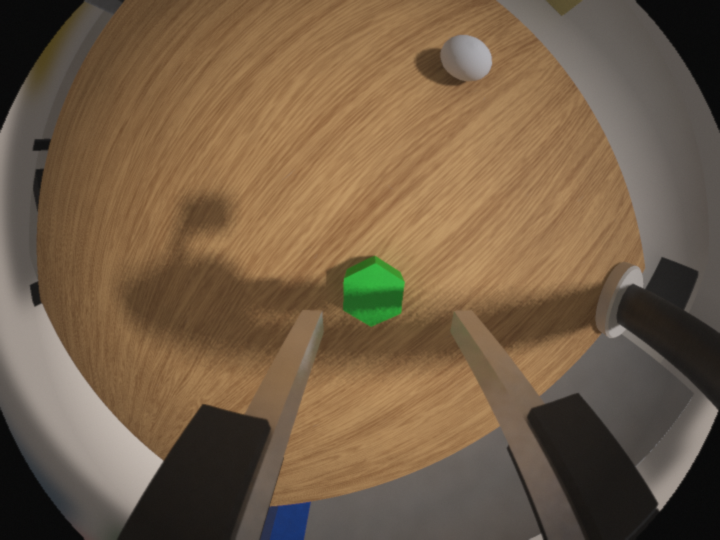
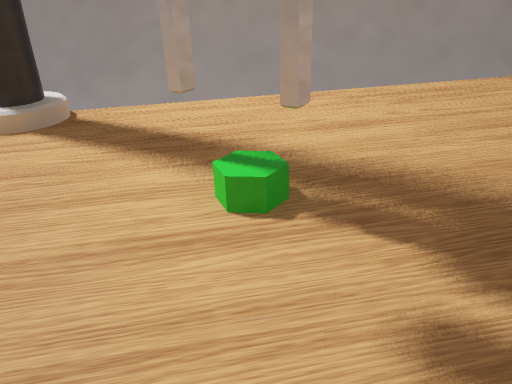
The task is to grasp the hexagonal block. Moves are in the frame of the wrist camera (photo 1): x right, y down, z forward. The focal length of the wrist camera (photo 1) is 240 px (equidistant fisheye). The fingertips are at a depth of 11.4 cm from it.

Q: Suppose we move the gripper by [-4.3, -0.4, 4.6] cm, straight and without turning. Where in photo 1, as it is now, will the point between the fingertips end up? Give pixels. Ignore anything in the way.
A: [317, 300]

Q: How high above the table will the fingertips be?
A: 1.4 cm

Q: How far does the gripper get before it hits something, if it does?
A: About 5.3 cm

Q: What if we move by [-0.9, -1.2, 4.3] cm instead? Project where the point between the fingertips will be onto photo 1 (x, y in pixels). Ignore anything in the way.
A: [367, 290]

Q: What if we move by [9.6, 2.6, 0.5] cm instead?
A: [532, 350]
